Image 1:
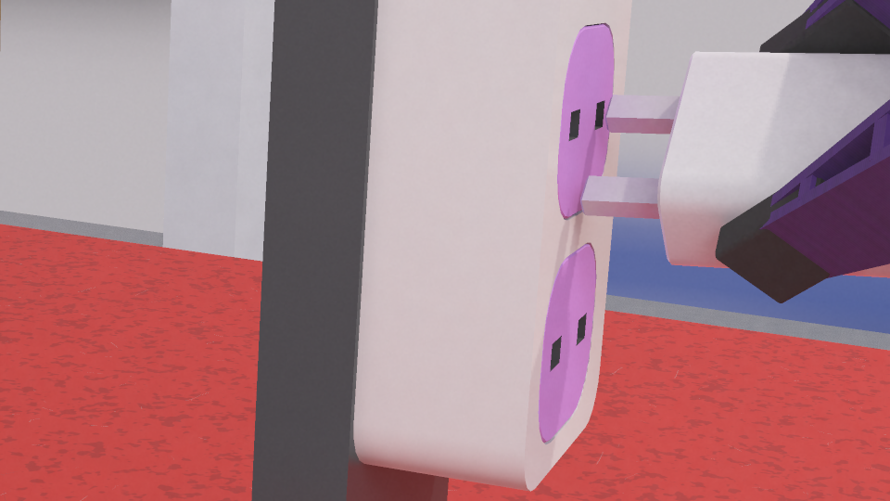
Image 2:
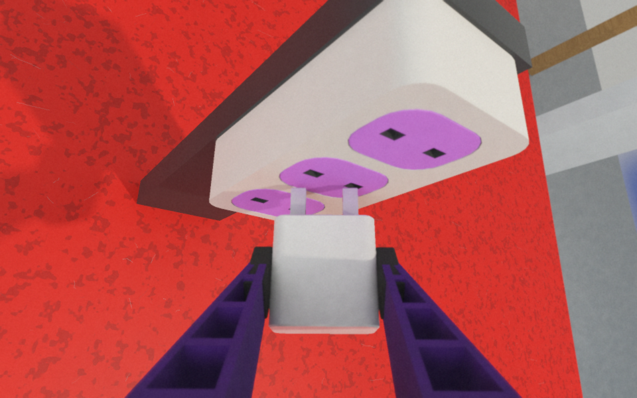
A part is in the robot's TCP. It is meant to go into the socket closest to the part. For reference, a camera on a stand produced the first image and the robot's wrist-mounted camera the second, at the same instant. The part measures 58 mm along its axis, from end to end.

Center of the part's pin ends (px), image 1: [596, 153]
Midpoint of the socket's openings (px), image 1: [587, 119]
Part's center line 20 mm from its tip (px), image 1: [702, 157]
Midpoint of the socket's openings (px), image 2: [334, 180]
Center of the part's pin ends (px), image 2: [324, 189]
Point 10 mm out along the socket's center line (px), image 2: [334, 202]
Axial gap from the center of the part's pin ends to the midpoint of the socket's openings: 2 mm
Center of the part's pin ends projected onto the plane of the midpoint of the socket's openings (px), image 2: [324, 184]
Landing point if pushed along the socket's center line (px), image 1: [584, 152]
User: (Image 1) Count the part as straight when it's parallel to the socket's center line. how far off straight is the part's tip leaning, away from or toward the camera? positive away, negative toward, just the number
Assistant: +3°
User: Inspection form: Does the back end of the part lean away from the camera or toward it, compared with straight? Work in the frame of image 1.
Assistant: The back end leans 3° toward the camera.
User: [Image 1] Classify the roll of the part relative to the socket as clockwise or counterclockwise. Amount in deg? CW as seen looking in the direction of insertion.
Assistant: 39 deg counterclockwise
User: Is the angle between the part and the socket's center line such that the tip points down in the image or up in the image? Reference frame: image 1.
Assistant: Down
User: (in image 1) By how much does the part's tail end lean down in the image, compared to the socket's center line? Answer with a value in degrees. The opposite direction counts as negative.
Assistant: -4
